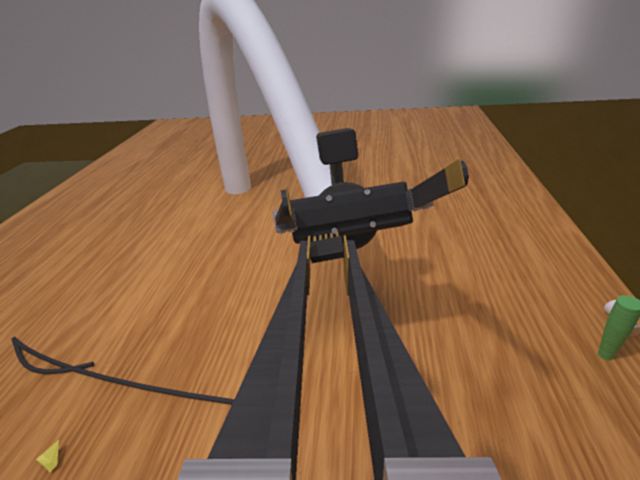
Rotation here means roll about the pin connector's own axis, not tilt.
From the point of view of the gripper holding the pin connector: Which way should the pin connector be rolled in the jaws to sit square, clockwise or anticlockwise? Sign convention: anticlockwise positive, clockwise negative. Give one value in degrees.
-11
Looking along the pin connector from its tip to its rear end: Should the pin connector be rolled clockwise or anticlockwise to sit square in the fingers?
Anticlockwise
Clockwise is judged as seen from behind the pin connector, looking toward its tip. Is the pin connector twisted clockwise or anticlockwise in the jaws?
Anticlockwise
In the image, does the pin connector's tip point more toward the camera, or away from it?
Away
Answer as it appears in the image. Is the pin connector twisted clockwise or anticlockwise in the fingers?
Anticlockwise
